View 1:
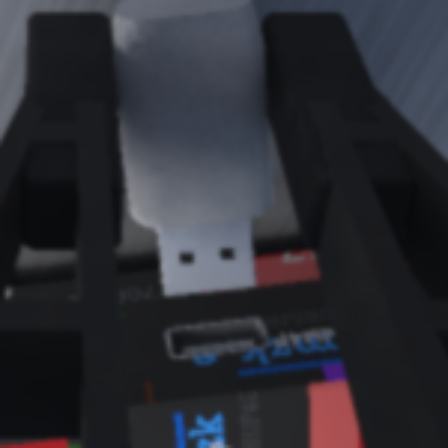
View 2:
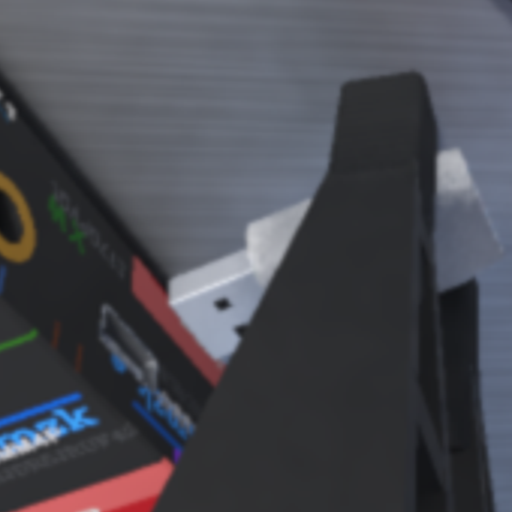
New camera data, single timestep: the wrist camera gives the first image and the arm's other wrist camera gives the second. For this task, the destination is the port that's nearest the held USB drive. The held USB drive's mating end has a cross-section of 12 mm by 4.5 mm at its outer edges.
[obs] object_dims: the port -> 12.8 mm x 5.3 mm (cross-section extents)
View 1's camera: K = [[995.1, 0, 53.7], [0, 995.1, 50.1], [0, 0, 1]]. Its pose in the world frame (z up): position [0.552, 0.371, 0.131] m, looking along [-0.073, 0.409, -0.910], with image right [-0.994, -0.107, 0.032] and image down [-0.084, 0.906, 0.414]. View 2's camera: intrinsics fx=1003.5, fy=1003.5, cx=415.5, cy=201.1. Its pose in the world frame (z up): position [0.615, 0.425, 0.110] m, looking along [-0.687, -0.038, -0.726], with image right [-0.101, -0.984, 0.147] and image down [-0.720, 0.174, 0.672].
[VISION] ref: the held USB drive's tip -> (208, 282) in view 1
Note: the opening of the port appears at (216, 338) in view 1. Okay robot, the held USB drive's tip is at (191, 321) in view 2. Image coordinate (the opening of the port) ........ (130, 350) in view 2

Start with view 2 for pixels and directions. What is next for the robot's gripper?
Swing the held USB drive's rear end 2 degrees down in the image, pivoting on its tip. Roll it 2 degrees counterclockwise, as seen from its rear end. Shift the held USB drive 0.9 mm down in the image. Then slide it straight in.
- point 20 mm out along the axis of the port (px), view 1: (207, 217)
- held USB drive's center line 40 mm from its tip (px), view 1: (182, 3)
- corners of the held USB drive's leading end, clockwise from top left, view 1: (162, 277), (250, 268), (256, 287), (165, 297)
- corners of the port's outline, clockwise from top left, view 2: (105, 305), (155, 361), (154, 393), (101, 338)
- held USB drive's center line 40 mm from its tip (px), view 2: (481, 204)
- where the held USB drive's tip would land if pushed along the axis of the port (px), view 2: (128, 343)
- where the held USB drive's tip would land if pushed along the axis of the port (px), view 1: (212, 334)
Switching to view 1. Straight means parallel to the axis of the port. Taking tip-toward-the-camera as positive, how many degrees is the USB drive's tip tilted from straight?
3 degrees
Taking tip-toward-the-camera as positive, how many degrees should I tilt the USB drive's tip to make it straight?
-3 degrees
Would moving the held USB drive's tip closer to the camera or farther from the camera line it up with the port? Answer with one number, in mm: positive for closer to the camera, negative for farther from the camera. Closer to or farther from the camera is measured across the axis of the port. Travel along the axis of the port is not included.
+0.8
